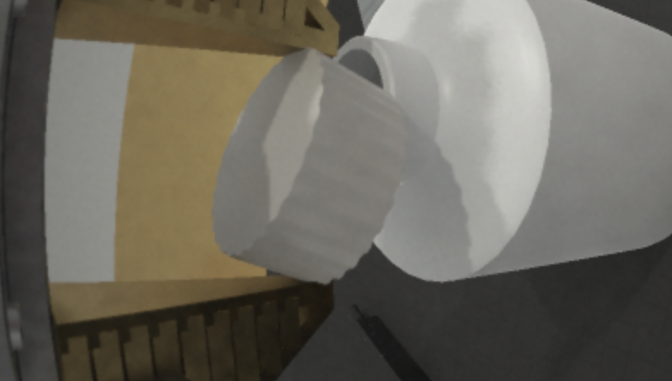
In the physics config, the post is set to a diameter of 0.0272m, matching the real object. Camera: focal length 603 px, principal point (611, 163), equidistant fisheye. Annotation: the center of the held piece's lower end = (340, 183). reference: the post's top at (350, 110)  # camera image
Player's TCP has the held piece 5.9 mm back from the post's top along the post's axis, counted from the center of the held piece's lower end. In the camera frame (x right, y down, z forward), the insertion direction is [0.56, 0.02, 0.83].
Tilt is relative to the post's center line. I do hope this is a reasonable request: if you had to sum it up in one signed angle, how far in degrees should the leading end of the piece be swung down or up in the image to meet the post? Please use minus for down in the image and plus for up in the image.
+20°

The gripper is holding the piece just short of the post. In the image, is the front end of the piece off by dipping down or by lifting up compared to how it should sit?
down

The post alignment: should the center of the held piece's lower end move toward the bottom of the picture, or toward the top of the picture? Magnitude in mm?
Up, 12.6 mm

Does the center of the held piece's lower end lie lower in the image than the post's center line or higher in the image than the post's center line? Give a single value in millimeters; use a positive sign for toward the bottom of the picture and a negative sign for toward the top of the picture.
12.6

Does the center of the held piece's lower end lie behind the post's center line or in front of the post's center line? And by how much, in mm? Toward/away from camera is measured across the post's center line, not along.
In front, 8.0 mm

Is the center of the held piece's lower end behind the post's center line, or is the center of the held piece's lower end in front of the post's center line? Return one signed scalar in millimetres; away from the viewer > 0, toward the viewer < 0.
-8.0
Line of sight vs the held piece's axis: 61 deg
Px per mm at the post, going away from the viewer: 2.8
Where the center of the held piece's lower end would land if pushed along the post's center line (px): (370, 183)
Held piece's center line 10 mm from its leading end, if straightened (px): (286, 183)
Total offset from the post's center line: 14.9 mm
